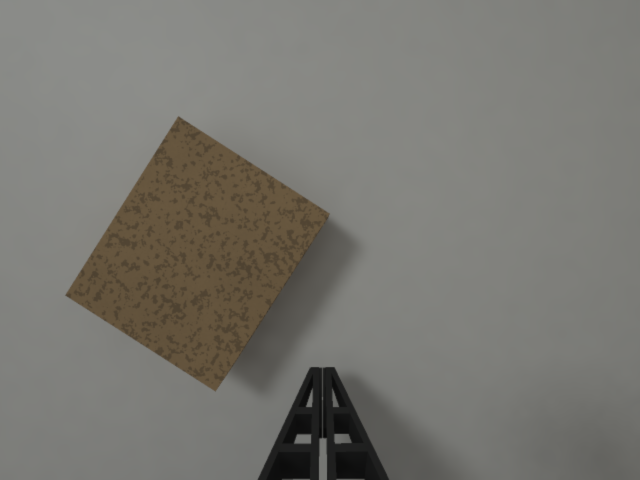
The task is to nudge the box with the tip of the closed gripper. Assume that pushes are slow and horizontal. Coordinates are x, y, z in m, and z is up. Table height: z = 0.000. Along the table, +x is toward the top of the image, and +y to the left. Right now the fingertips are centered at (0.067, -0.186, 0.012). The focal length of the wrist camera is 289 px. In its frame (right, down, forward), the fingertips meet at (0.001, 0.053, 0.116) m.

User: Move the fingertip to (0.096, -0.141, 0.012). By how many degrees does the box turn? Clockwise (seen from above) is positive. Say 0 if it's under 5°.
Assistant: 18

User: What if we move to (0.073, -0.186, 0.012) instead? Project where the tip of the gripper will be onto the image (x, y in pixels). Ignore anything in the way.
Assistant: (322, 356)
